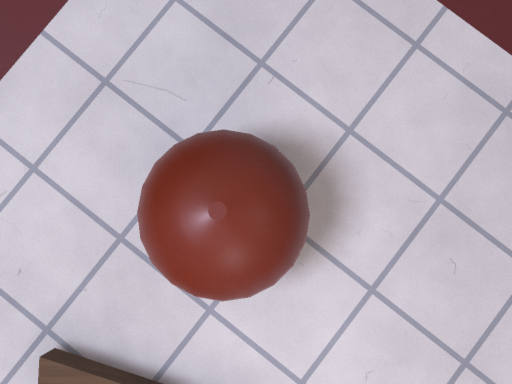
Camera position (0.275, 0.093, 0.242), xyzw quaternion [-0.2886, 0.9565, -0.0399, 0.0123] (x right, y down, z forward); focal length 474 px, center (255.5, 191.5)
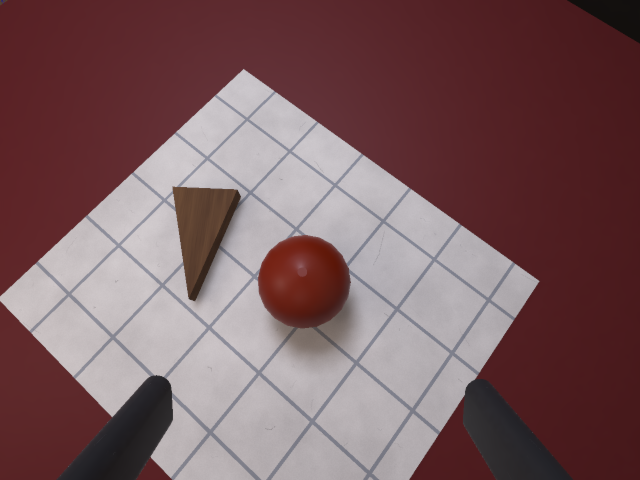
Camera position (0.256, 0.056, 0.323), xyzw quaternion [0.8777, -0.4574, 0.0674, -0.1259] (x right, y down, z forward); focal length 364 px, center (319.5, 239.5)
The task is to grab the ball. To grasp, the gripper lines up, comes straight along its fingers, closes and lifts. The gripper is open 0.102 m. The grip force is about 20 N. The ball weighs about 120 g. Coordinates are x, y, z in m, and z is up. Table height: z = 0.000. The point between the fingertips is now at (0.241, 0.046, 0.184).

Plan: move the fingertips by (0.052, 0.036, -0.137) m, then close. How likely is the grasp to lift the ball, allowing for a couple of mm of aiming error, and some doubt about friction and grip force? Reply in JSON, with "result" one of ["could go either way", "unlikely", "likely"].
{"result": "likely"}
